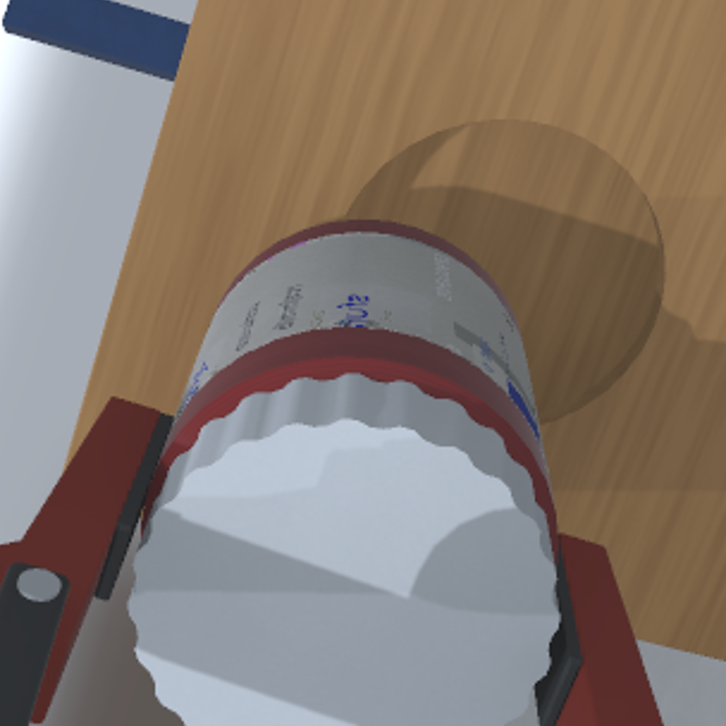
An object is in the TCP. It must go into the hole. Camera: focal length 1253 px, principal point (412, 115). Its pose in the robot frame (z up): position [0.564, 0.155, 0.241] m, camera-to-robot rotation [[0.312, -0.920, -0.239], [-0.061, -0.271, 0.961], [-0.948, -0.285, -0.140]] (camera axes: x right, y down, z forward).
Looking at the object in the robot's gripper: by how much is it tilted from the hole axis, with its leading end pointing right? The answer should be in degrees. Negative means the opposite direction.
3
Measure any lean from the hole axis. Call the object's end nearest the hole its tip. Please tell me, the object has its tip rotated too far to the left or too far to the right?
Too far to the right.
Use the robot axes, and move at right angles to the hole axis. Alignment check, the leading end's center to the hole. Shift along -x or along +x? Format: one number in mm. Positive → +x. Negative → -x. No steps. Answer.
20
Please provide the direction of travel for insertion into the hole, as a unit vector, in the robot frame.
[0.00, 1.00, 0.00]
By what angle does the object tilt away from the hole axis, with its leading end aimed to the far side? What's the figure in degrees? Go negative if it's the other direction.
1
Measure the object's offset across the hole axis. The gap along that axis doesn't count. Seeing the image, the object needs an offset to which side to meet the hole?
The right
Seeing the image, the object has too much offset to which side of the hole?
The left
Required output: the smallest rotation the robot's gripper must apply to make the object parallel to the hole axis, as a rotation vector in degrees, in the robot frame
[4, 0, 0]
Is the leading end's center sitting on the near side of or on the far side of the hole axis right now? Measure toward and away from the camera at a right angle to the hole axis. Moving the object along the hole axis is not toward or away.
far side
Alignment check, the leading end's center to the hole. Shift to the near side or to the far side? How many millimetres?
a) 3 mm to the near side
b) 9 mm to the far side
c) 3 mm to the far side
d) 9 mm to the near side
d
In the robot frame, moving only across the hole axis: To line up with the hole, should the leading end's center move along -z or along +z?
-z
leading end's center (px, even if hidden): (365, 365)
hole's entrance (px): (498, 281)
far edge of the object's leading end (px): (389, 495)
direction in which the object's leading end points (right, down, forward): [0.00, -0.26, 0.97]
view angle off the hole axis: 24°
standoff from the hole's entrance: 5 mm
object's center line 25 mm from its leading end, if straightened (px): (368, 438)
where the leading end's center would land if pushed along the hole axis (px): (364, 352)
